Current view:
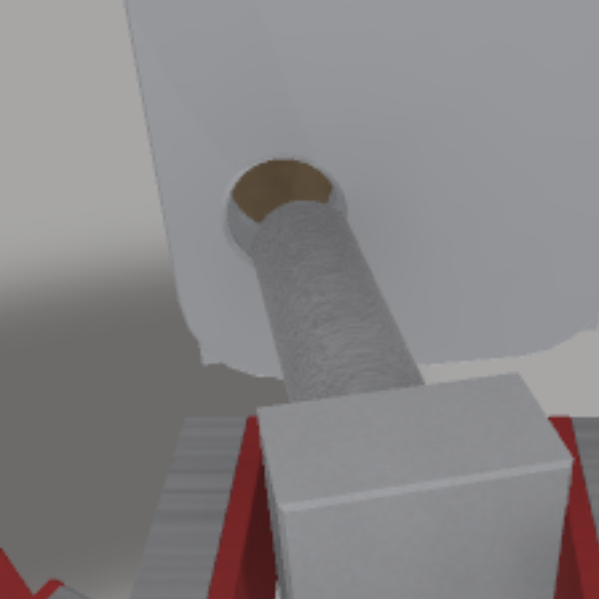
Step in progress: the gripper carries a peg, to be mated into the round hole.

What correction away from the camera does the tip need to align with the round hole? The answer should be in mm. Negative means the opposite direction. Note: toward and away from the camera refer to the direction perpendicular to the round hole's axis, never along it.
-4.8
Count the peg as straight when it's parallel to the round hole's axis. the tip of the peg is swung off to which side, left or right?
left
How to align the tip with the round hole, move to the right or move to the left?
left
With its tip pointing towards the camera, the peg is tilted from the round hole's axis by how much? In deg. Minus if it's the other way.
+1
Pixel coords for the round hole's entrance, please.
(285, 217)
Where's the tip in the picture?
(302, 246)
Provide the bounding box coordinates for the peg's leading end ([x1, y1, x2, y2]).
[259, 204, 345, 286]
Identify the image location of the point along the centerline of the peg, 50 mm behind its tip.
(366, 421)
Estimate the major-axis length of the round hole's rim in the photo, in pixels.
115 px
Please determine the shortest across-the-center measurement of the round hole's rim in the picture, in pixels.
109 px
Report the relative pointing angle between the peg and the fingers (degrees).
14 degrees
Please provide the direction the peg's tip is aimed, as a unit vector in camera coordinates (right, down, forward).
[-0.24, -0.59, 0.77]
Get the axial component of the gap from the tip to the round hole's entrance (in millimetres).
0.8 mm
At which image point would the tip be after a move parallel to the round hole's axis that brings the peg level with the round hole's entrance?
(302, 244)
